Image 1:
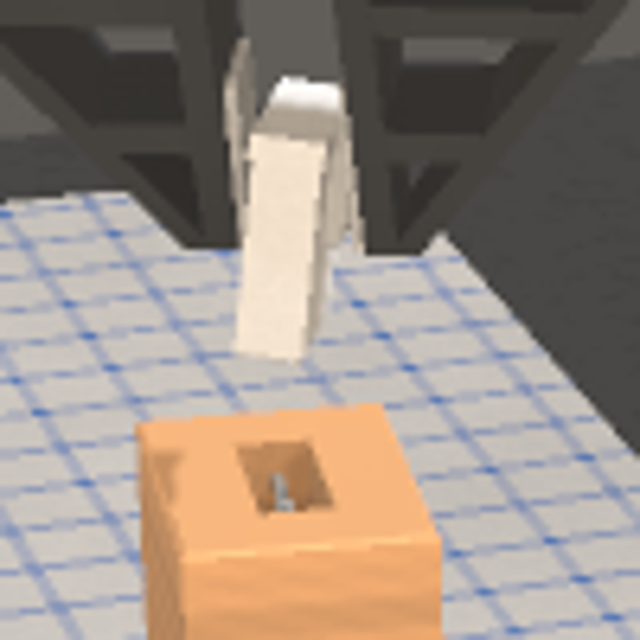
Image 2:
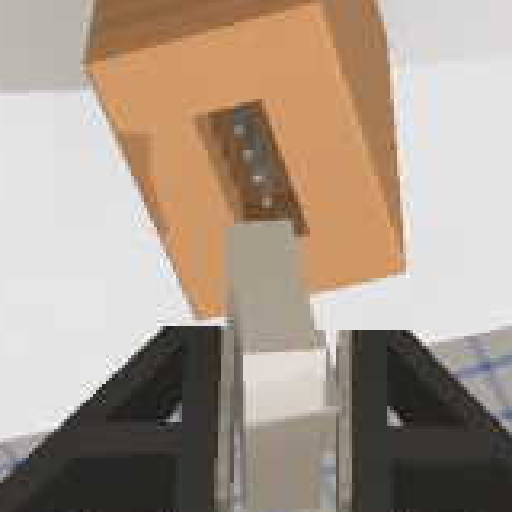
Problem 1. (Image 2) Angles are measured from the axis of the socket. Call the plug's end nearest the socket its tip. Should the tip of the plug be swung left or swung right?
It should be swung right.
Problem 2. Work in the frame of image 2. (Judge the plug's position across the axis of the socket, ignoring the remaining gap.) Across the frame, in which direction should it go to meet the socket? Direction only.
left
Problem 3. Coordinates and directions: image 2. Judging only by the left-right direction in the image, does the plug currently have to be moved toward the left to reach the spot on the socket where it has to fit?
Yes
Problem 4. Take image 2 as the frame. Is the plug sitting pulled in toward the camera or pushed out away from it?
Pushed out away from the camera, 1.9 mm.
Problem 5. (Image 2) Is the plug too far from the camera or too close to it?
Too far from the camera, by 1.9 mm.
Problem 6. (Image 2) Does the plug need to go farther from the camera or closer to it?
Closer to the camera, by 1.9 mm.
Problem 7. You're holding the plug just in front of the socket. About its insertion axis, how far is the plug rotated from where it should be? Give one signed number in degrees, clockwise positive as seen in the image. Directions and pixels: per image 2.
+18°
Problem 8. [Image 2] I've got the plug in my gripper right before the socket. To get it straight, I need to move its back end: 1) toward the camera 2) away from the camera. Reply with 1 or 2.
2
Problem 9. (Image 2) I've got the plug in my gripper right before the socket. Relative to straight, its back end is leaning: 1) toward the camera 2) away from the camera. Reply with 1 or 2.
1
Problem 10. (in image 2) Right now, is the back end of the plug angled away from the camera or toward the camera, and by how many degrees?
Toward the camera, 3 degrees
